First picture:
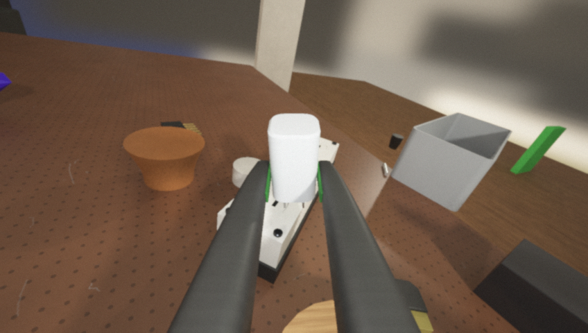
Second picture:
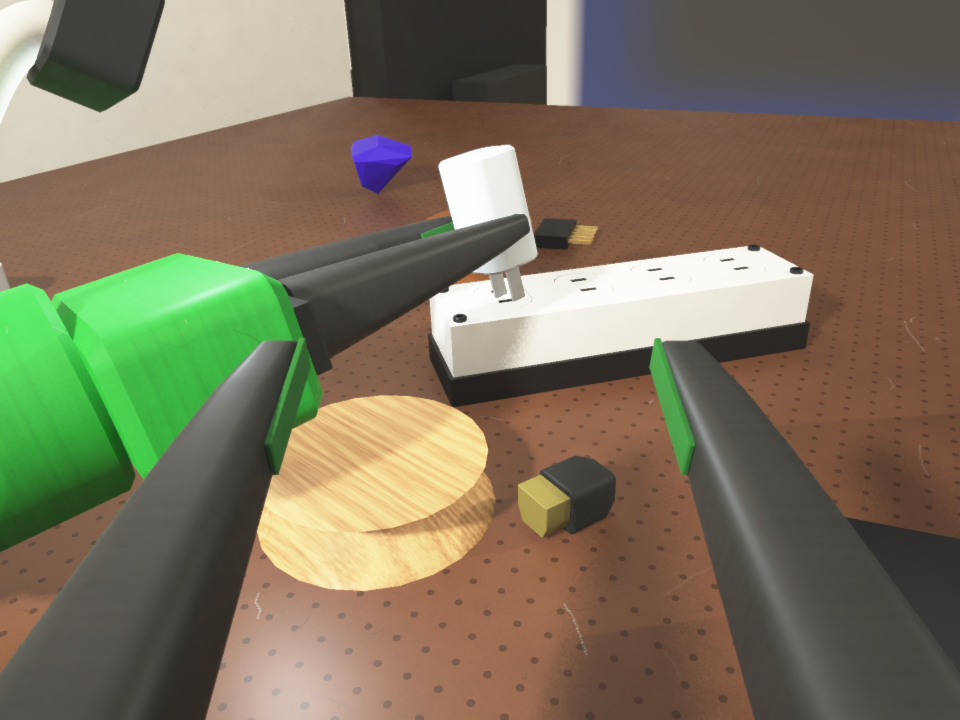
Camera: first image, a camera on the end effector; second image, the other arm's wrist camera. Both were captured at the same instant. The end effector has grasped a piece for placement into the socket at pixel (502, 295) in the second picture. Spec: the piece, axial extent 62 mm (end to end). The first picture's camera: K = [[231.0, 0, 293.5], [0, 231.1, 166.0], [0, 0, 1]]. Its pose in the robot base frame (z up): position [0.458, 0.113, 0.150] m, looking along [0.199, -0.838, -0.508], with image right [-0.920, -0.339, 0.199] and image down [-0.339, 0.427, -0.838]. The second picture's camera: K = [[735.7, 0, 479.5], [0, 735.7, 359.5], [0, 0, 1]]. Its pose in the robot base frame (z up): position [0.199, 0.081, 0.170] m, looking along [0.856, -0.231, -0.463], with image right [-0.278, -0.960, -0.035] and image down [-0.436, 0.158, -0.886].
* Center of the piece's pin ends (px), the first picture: [294, 205]
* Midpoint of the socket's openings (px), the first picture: [267, 199]
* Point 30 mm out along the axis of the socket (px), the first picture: [273, 165]
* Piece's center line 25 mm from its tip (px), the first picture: [294, 177]
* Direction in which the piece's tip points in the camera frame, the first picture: [0.00, 0.79, 0.61]
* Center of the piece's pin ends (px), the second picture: [509, 297]
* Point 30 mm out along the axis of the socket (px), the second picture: [501, 233]
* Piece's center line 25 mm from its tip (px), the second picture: [496, 242]
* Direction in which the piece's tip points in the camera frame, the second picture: [0.24, 0.90, 0.36]
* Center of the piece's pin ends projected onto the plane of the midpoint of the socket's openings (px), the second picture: [510, 313]
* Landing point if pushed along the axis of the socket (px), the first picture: [291, 213]
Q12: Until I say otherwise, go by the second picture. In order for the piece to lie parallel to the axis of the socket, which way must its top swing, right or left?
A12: Right
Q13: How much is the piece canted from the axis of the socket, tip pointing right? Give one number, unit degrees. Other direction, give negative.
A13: 12
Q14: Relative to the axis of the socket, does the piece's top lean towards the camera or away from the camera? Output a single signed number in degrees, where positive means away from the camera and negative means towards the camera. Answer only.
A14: 5
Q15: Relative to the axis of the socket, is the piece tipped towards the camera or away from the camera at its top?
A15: Away
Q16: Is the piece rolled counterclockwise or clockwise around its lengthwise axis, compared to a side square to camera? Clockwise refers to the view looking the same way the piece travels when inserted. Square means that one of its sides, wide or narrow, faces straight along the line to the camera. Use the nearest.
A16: Counterclockwise
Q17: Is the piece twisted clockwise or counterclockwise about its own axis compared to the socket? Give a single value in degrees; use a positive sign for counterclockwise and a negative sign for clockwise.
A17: 22
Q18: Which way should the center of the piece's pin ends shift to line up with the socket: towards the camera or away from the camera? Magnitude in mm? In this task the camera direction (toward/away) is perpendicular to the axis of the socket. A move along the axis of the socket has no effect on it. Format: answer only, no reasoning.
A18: Away, 20.7 mm
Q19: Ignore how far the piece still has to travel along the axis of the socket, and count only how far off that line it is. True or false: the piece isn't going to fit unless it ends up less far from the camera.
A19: False
